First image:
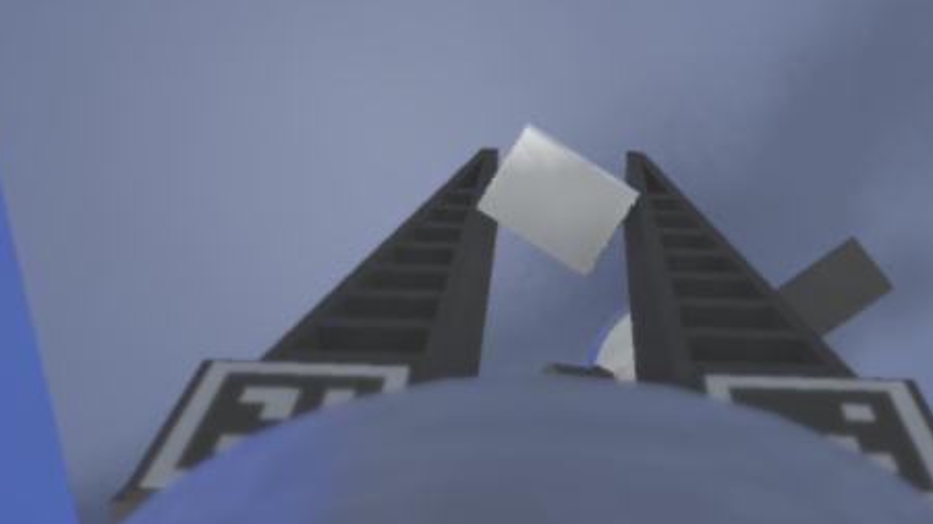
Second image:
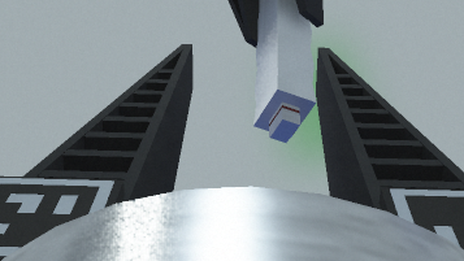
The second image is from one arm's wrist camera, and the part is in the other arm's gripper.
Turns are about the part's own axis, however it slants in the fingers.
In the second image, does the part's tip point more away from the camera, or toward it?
toward
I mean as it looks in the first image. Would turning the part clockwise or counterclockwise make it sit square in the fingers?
counterclockwise
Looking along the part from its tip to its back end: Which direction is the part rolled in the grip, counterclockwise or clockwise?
counterclockwise
